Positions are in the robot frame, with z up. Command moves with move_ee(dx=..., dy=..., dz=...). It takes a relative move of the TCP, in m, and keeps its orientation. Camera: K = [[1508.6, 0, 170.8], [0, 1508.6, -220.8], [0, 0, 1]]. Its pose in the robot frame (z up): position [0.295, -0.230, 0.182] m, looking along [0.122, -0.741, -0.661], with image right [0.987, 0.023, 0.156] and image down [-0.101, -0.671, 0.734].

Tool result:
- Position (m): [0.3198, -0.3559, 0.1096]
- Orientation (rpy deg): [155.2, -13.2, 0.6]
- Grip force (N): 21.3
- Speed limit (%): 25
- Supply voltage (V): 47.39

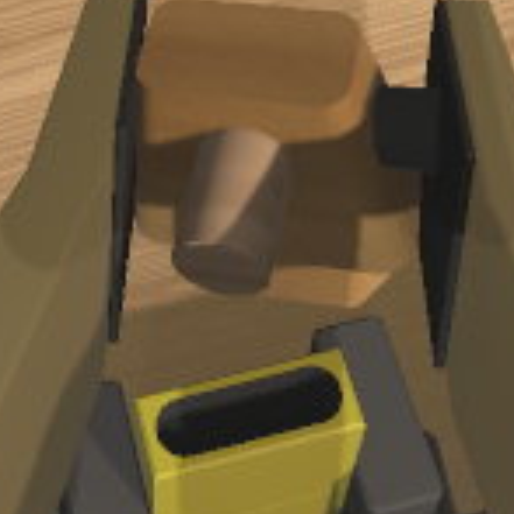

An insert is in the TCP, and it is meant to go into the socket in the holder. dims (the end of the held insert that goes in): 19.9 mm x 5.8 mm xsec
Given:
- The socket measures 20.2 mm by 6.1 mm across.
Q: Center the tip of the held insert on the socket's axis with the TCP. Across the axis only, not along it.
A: move_ee(dx=-0.0062, dy=0.0002, dz=0.0078)

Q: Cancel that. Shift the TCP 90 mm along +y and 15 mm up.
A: move_ee(dx=0.0000, dy=0.0900, dz=0.0150)
